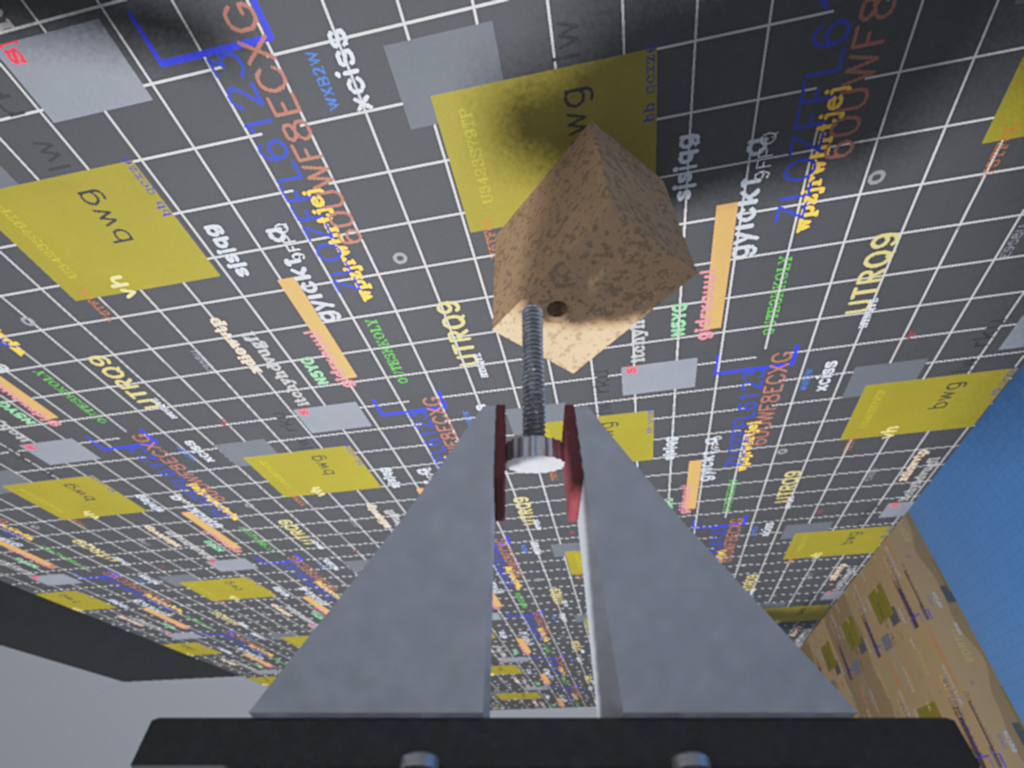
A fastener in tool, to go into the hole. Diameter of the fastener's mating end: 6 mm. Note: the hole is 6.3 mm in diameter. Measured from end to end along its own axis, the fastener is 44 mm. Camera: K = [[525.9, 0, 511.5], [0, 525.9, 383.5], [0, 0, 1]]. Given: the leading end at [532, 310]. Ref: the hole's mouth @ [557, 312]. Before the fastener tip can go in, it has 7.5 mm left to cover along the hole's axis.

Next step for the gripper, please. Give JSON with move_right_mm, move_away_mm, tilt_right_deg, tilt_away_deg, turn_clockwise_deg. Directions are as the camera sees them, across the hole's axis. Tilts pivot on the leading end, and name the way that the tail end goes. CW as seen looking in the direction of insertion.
{"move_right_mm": 7.1, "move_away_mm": 8.0, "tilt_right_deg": 2, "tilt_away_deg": -16, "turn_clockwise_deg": 0}
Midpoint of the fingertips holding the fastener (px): [534, 426]
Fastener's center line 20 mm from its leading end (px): [533, 376]
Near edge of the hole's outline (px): [557, 304]
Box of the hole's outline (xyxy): [546, 304, 568, 320]
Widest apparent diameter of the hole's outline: 21 px
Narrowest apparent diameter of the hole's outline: 16 px
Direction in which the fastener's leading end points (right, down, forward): [0.00, -0.91, 0.42]
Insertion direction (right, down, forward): [0.00, -0.76, 0.65]
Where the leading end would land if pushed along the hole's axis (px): [531, 292]
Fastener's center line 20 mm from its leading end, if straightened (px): [534, 363]
